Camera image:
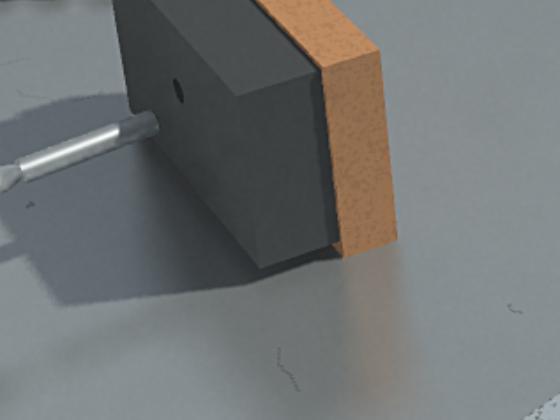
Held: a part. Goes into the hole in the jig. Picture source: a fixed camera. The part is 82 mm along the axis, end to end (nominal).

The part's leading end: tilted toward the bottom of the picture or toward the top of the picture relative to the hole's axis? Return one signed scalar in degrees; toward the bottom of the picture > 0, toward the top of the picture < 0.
-3.1

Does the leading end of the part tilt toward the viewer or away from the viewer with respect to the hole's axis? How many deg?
away, 5.3°
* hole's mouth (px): [178, 90]
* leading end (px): [155, 121]
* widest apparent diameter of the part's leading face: 20 px
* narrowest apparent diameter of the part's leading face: 7 px
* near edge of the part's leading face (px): [158, 119]
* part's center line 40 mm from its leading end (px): [8, 176]
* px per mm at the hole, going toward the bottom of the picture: 4.0
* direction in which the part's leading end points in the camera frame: [0.80, -0.37, 0.47]
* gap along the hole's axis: 8 mm
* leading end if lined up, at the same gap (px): [147, 100]
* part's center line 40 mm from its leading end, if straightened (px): [1, 169]
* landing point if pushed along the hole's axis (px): [186, 111]
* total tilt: 6.1°
